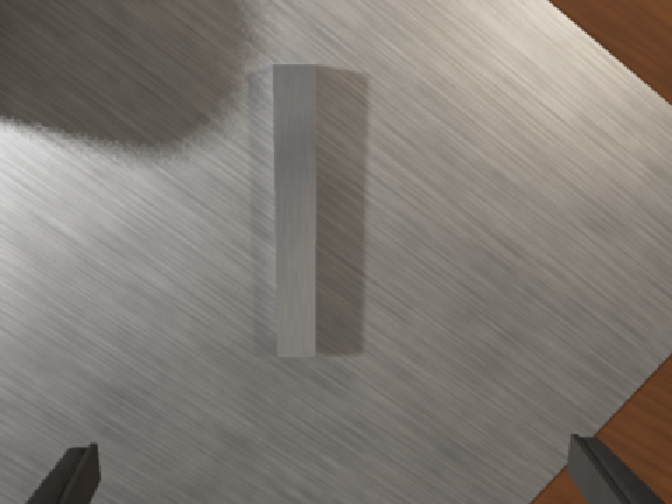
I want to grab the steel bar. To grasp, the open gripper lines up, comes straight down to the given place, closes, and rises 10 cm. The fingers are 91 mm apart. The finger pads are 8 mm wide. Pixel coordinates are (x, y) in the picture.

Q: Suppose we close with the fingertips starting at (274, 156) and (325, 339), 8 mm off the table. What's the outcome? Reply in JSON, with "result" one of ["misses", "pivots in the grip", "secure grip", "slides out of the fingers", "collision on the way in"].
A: {"result": "collision on the way in"}
